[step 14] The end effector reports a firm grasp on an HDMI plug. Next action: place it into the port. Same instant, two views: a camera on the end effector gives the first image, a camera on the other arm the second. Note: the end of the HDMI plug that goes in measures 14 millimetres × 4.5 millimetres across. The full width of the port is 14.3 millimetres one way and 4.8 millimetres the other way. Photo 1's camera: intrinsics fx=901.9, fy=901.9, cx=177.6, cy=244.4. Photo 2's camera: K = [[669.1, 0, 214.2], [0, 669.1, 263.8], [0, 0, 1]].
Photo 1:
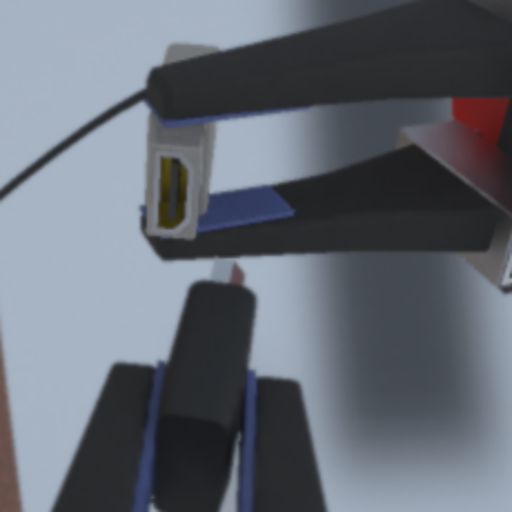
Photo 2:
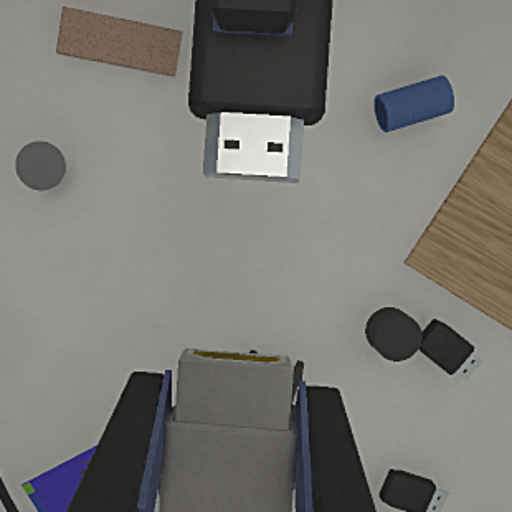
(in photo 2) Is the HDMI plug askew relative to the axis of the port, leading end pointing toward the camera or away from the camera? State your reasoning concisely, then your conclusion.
Leading end at [251, 178]
10 mm back along its center line: [256, 109]
If it were straight, that would be at [256, 108]
The difference has a component of 1.0 px away from the camera
At about 1.09 px/mm, that's 1.0 / 1.09 = 0.9 mm
Its back end leans asin(0.9 / 10) = 5° that way, so its leading end points toward the camera
So: Toward
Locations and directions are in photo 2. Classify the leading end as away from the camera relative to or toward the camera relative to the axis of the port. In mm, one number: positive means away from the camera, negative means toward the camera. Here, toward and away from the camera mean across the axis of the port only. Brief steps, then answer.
Photo 2: leading end at [251, 178], port at [236, 357]
Photo 1: leading end at [227, 298], port at [172, 194]
Let g be the gap along the axis, d the offset away from photo 2's camera, and s the offset to the right in photo 2
s ≈ 0.2 mm
In photo 2 it looks 25.6 mm out along the axis: 0.98 g + 0.21 d = 25.6
In photo 1 it looks 10.5 mm across the axis (right is positive): -0.99 d - 0.11 s = 10.5
Solving: g = 28.4 mm, d = -10.6 mm
So: -10.6
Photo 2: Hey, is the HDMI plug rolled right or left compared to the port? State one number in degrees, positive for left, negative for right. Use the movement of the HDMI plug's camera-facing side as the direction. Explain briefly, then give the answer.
Across its leading end, its midline runs from [202, 175] to [299, 181]
Matched to the port, that would run from [202, 175] to [299, 181]
So it's rolled about 0°
So: 0
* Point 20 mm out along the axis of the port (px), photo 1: [160, 259]
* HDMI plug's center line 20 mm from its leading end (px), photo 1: [206, 391]
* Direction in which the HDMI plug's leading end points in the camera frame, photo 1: [0.18, -0.54, 0.82]
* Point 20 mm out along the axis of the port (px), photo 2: [245, 234]
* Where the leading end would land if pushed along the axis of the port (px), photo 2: [236, 372]
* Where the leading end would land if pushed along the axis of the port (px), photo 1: [234, 198]
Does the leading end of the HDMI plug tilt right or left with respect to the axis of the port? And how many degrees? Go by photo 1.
5 degrees right
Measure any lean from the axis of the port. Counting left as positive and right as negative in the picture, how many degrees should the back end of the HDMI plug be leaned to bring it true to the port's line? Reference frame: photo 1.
-5°
